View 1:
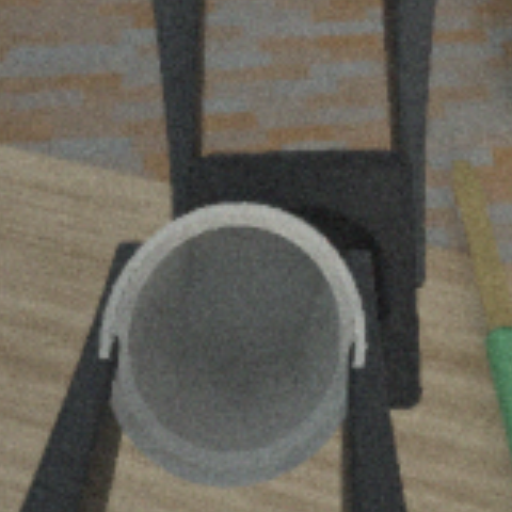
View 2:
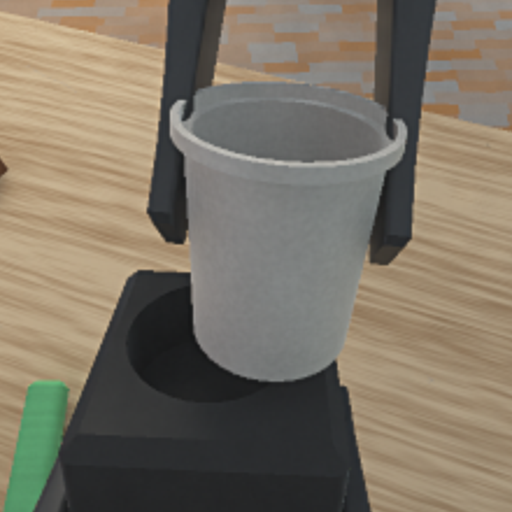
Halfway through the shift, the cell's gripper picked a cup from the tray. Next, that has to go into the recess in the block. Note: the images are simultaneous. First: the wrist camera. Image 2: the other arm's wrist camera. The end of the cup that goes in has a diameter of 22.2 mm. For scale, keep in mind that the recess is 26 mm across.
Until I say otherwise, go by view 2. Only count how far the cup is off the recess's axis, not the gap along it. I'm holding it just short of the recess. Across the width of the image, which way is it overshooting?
To the right.
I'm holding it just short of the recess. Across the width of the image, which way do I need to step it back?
To the left.
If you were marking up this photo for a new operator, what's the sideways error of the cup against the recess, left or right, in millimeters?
Right, 9 mm
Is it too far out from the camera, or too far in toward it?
Too far in toward the camera, 3 mm.
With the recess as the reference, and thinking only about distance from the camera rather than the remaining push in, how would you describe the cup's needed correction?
Further from the camera
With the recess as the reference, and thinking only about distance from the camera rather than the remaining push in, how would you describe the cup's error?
Closer to the camera than the target
